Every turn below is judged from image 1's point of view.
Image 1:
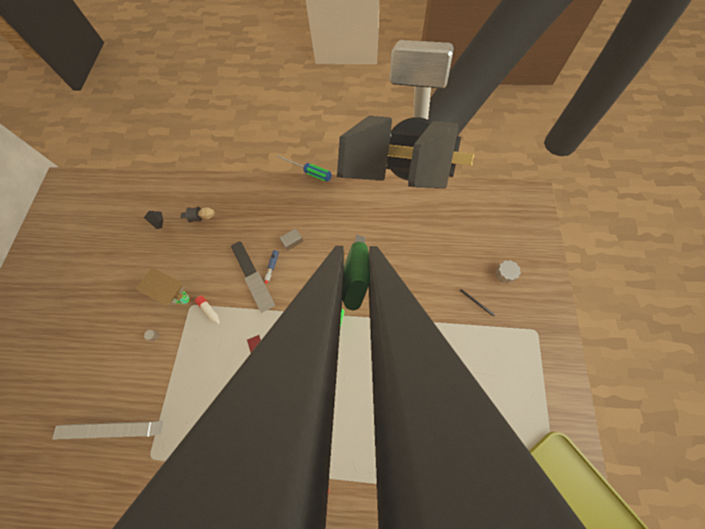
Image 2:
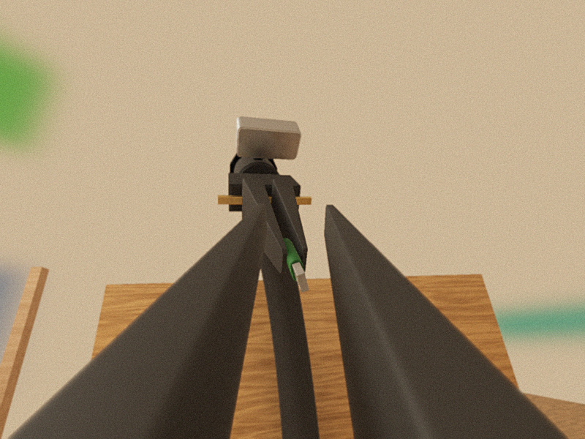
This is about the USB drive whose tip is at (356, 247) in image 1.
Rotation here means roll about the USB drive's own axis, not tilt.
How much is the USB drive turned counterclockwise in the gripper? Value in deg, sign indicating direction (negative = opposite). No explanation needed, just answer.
-18

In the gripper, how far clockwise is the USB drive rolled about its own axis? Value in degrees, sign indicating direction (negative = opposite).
18
